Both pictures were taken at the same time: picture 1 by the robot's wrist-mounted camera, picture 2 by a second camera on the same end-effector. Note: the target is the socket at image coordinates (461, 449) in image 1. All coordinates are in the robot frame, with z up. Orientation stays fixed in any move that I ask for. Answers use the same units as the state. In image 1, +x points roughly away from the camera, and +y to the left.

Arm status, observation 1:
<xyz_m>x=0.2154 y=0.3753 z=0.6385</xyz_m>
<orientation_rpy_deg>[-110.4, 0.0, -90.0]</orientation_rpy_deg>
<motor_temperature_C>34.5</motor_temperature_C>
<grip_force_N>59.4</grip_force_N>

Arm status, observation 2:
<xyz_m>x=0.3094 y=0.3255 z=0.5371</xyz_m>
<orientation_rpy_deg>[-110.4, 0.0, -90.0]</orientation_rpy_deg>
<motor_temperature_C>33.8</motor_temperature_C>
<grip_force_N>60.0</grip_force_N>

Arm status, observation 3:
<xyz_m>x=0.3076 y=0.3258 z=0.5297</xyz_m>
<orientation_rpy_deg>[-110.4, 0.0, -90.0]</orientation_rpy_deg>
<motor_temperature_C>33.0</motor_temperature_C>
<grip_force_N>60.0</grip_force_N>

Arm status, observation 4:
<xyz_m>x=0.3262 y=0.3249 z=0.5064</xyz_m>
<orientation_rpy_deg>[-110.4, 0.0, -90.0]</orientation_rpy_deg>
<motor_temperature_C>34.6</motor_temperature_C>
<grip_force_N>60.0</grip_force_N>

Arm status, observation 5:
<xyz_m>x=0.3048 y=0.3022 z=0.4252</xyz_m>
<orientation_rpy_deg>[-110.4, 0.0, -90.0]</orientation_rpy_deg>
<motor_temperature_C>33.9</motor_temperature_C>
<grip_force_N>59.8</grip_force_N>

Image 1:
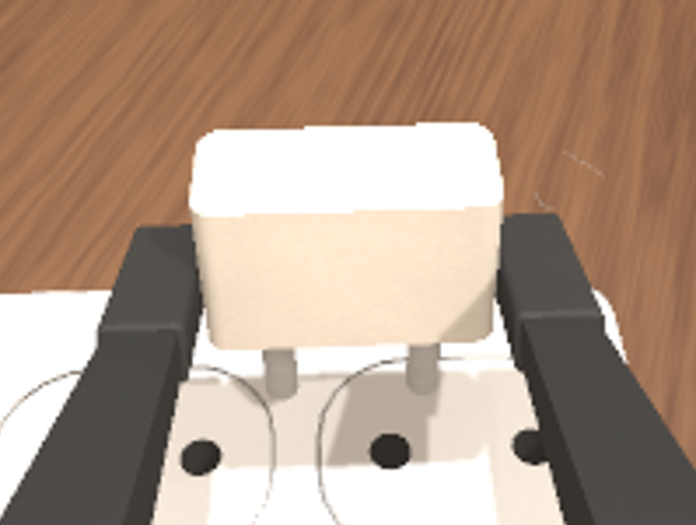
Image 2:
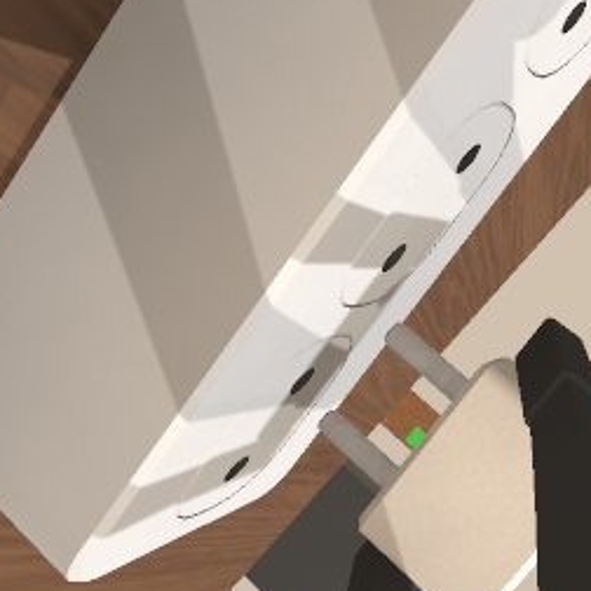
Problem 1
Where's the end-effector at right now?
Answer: x=0.3048 y=0.3022 z=0.4252

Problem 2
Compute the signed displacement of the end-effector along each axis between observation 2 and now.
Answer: x=-0.0046 y=-0.0233 z=-0.1119

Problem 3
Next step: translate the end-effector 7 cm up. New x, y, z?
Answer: x=0.3048 y=0.3022 z=0.4952

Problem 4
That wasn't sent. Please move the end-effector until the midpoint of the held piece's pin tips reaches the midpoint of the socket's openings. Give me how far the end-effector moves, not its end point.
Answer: x=-0.0066 y=-0.0143 z=-0.0050

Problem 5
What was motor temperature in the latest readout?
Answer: 33.9 C
